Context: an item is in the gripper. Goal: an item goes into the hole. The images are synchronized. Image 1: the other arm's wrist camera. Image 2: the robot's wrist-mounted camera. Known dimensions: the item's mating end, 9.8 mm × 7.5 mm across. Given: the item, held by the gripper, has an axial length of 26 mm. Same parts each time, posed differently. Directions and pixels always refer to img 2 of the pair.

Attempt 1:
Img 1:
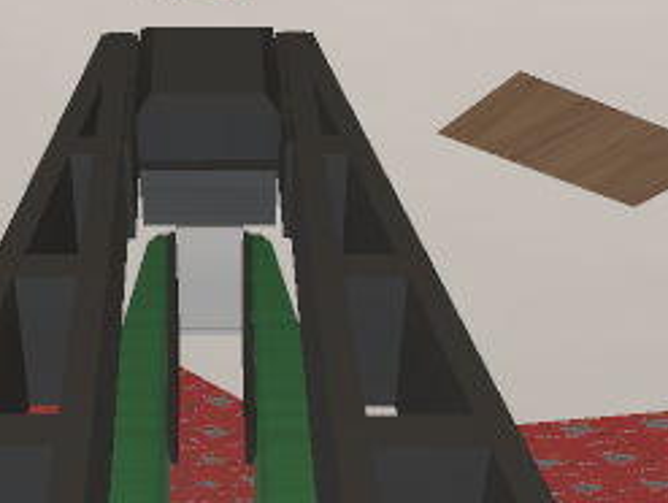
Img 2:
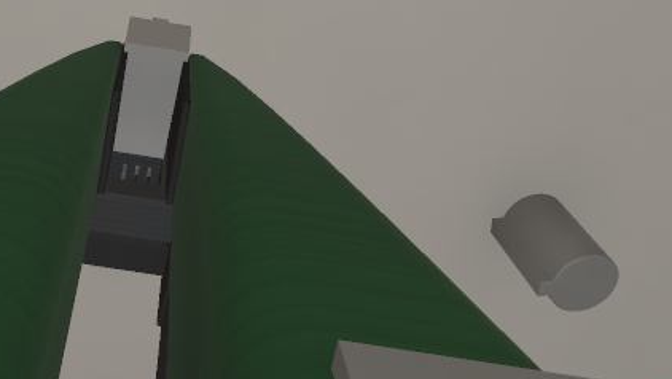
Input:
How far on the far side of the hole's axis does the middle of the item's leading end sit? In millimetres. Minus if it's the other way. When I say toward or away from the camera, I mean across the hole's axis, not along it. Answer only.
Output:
0.0

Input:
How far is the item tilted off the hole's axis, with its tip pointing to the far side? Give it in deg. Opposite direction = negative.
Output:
0

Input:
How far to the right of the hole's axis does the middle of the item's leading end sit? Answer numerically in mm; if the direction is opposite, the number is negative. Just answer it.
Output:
0.0

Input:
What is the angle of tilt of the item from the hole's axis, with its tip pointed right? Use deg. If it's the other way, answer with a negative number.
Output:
0

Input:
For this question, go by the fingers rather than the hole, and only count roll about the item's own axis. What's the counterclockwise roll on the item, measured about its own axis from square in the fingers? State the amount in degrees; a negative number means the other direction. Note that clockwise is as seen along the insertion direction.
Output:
0

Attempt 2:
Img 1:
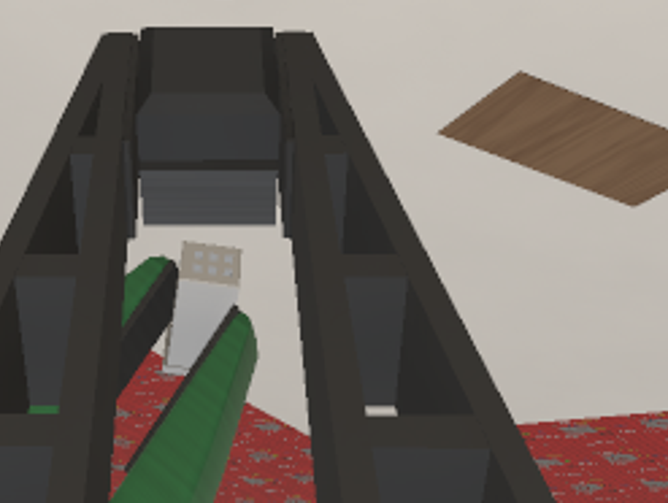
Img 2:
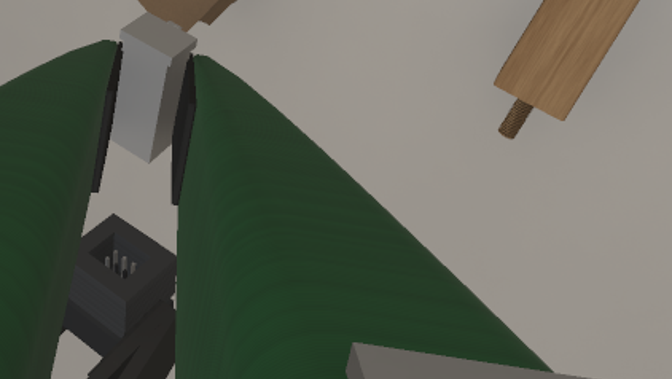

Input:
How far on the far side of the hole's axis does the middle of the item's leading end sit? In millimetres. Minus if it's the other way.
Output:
3.9

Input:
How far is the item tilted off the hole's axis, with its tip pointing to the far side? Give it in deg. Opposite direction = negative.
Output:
4

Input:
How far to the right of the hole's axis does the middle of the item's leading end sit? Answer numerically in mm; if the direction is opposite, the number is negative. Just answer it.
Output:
3.0

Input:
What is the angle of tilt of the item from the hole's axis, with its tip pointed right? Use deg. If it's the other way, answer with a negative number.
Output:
-5

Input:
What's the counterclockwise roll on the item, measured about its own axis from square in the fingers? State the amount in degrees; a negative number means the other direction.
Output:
-32

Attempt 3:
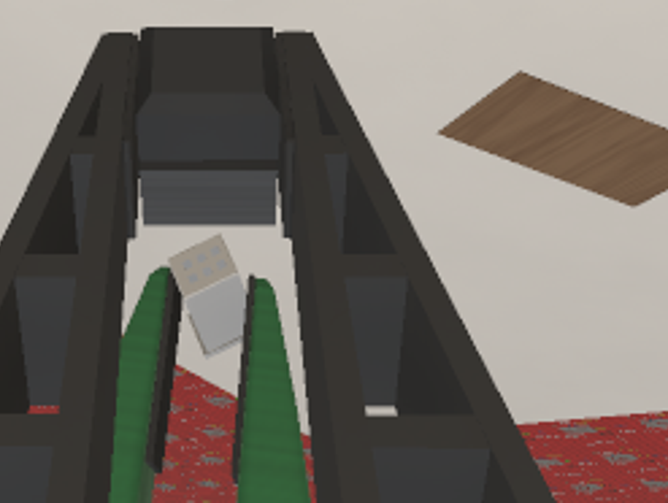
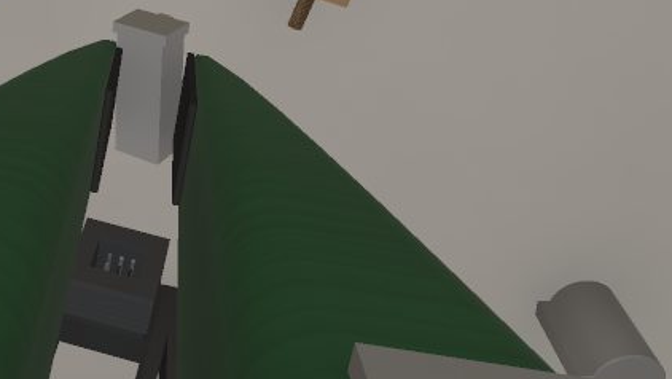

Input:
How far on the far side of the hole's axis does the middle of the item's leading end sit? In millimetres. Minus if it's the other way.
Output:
4.6

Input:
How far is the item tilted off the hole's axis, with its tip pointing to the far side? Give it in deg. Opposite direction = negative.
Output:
-14

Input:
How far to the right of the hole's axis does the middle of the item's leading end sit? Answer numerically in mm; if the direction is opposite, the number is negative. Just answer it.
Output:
1.7

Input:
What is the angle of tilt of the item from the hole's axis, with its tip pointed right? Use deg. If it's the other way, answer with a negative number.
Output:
7

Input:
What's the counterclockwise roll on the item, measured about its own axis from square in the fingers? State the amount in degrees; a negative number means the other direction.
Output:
-30
